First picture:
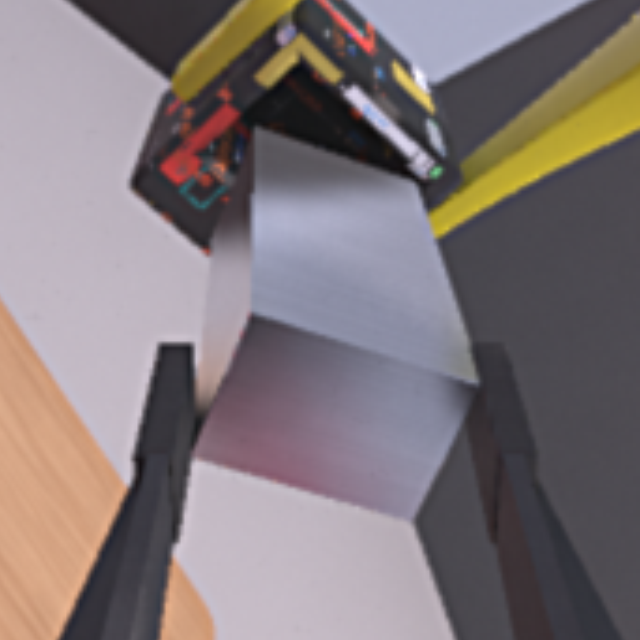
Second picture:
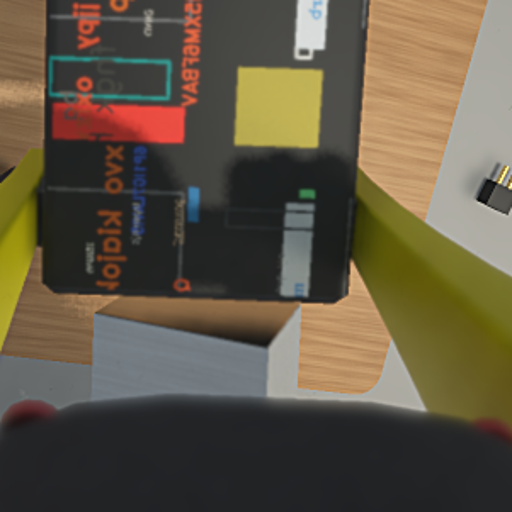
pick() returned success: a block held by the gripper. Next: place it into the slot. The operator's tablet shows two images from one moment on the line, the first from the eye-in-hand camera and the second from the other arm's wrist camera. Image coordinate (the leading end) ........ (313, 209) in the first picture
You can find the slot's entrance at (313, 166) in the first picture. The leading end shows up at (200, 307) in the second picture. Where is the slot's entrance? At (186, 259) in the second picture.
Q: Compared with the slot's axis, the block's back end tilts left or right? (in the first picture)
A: Right

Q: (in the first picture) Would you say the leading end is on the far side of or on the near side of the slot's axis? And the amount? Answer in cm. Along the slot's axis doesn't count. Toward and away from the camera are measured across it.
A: Far side, 0.53 cm

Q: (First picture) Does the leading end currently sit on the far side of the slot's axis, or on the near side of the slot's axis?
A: Far side

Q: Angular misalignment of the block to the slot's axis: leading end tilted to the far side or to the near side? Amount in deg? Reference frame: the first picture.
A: Far side, 2 deg

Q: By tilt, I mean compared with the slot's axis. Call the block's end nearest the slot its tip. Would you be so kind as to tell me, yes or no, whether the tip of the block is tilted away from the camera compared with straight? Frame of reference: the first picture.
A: Yes

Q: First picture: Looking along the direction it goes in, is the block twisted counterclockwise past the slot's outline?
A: Yes.

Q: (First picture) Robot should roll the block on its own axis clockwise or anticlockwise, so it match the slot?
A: clockwise

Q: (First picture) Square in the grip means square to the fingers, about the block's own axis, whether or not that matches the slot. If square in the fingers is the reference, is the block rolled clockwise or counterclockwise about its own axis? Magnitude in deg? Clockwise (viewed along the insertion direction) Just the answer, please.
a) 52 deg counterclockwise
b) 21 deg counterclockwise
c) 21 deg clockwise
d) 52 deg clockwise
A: c
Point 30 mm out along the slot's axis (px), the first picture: (312, 223)
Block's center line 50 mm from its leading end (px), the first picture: (324, 315)
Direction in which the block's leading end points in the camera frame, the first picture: [-0.04, -0.38, 0.93]
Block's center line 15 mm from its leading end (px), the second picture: (198, 373)
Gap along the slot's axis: 1.23 cm
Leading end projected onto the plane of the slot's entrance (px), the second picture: (203, 254)
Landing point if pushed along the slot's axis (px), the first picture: (313, 187)

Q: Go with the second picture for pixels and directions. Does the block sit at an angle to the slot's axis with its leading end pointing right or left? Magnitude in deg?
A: 0 deg
